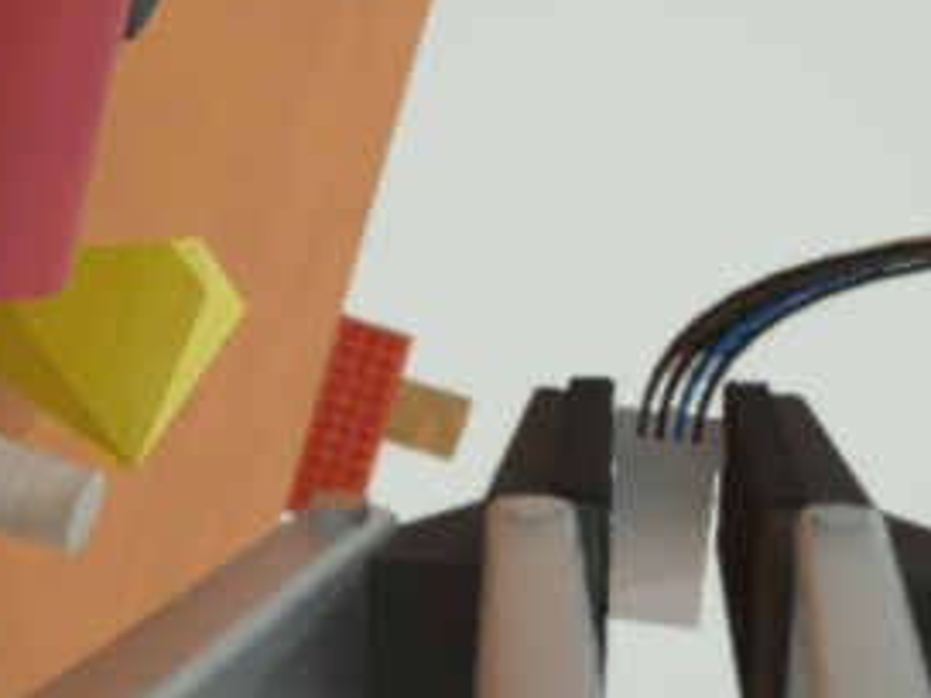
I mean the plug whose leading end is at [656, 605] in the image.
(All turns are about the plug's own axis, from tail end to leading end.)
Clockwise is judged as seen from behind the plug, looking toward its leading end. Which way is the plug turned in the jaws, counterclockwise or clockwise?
clockwise
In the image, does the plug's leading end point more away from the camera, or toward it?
away
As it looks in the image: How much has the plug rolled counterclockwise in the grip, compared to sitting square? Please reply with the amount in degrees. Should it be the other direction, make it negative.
-7
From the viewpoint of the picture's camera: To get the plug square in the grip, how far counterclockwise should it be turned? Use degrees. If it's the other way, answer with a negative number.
7
